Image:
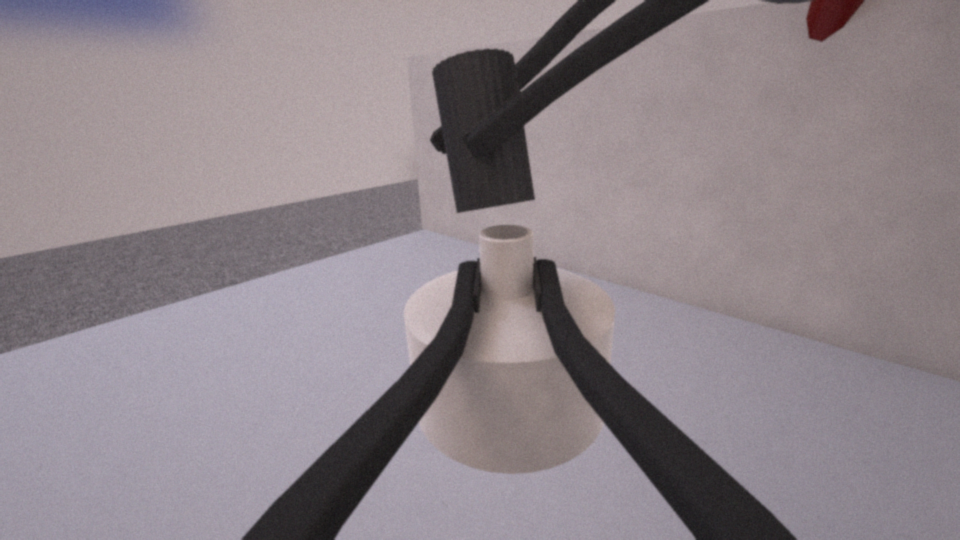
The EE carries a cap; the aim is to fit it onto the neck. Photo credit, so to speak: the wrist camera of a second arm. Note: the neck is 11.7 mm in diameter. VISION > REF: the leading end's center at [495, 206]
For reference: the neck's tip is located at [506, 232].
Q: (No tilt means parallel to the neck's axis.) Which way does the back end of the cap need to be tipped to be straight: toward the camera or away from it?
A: The back end needs to be tipped toward the camera.
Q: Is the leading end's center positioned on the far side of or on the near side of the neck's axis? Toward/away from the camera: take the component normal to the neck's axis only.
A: far side
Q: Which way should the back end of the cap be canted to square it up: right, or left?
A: It should be canted right.
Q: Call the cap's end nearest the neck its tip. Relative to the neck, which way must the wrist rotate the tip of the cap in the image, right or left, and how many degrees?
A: Left, 8 degrees
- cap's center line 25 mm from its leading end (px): [476, 89]
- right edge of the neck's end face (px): [533, 231]
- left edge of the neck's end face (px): [478, 233]
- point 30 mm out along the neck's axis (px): [502, 78]
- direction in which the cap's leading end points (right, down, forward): [0.17, 0.98, 0.14]
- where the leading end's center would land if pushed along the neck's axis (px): [496, 225]
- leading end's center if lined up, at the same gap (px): [505, 212]
